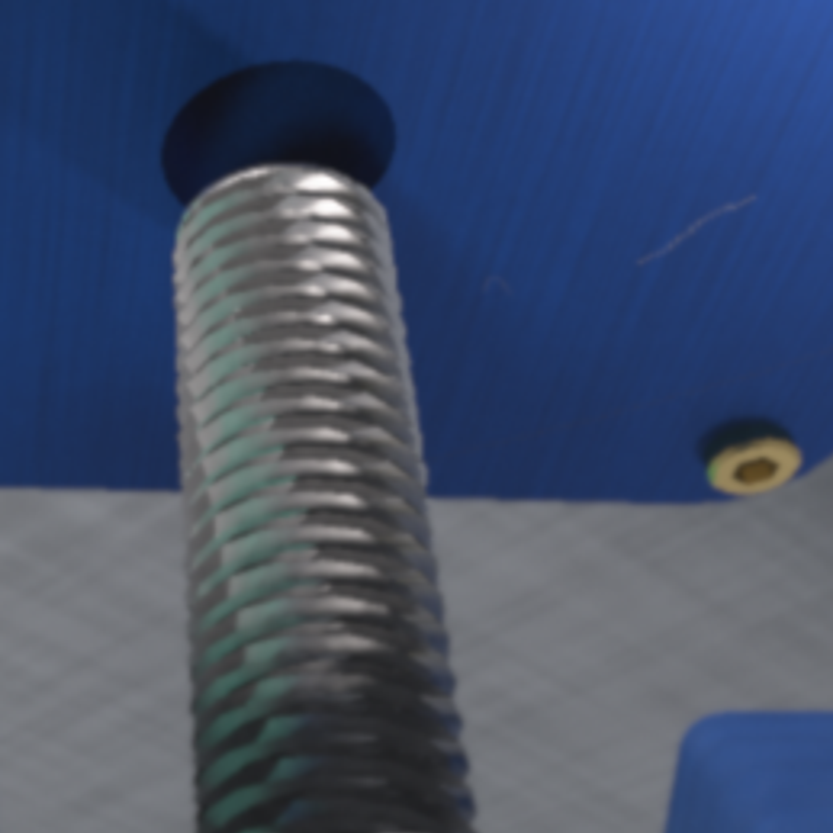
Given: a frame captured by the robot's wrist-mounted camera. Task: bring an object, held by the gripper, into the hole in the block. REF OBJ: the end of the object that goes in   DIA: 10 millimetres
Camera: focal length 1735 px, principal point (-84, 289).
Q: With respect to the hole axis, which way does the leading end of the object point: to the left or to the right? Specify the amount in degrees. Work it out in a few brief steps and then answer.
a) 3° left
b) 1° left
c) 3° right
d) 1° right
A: Leading end at (279, 236)
20 mm back along its center line: (312, 591)
If it were straight, that would be at (338, 596)
The difference has a component of 24.6 px to the left
At about 26.16 px/mm, that's 24.6 / 26.16 = 0.9 mm
Its back end leans asin(0.9 / 20) = 3° that way, so its leading end points to the right
Final answer: c

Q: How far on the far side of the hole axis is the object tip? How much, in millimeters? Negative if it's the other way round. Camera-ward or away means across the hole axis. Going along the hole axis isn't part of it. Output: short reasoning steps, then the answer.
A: Leading end at (279, 236), hole at (277, 151)
Gap along the axis ≈ 2.5 mm
Pushed straight in, it lands at (273, 199)
Its miss has a component of 47.2 px further from the camera
Scale that way ≈ 15.33 px/mm
Offset = 47.2 / 15.33 = 3.1 mm
Final answer: 3.1

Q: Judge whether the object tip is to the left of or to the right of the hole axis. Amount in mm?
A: 0.6 mm left

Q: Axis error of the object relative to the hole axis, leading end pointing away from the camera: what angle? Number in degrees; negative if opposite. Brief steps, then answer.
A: Leading end at (279, 236)
20 mm back along its center line: (312, 591)
If it were straight, that would be at (338, 596)
The difference has a component of 6.7 px nearer to the camera
At about 14.28 px/mm, that's 6.7 / 14.28 = 0.5 mm
Its back end leans asin(0.5 / 20) = 1° that way, so its leading end points further from the camera
Final answer: 1

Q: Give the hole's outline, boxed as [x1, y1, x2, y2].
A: [161, 60, 396, 233]

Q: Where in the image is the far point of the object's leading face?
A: (290, 305)

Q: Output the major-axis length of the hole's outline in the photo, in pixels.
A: 237

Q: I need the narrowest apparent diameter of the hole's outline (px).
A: 170

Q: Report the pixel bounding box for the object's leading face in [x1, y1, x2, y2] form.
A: [176, 159, 383, 306]

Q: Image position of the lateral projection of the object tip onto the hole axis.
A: (283, 187)
